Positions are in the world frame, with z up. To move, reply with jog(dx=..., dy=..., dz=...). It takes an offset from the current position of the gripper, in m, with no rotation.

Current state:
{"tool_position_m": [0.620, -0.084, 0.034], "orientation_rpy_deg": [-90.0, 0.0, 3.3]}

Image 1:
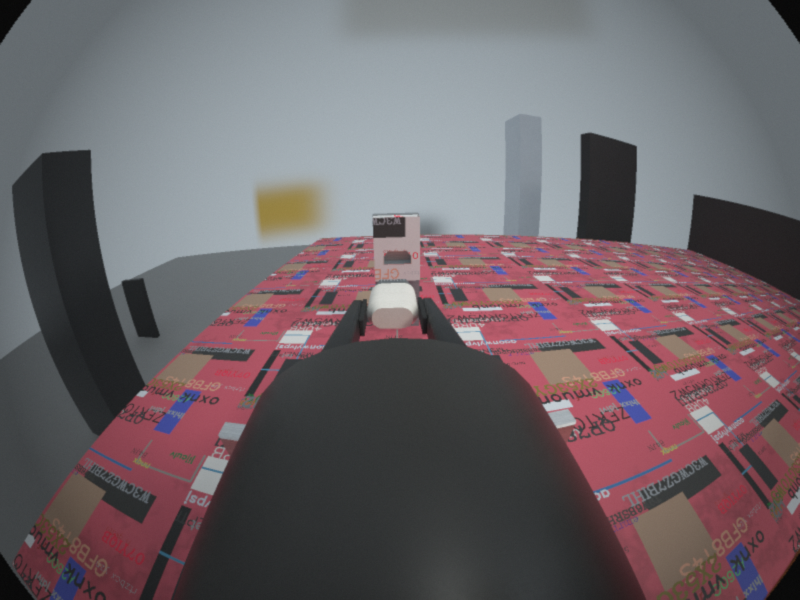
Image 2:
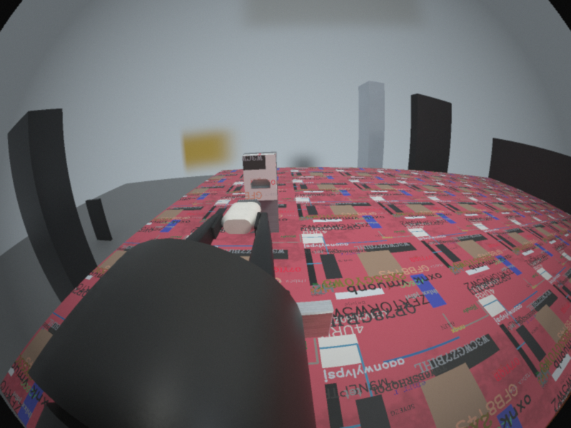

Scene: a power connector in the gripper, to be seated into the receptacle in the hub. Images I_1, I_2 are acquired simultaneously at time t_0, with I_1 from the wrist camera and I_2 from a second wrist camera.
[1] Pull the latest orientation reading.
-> [-90.0, 0.0, 3.3]

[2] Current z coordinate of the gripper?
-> 0.034 m
